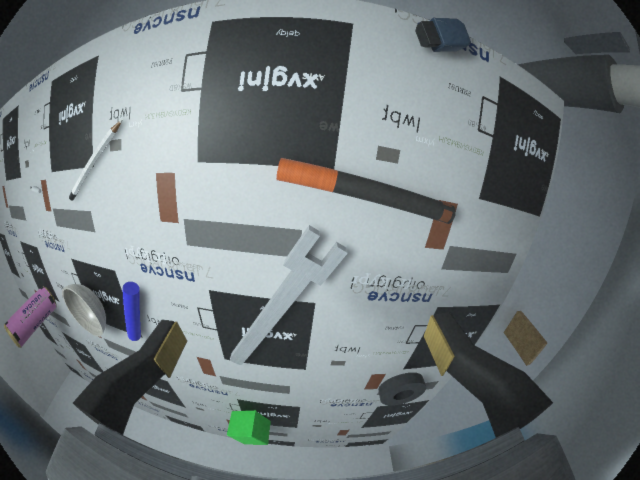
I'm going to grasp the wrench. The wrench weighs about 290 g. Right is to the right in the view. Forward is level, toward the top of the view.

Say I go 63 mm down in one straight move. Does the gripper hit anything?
No
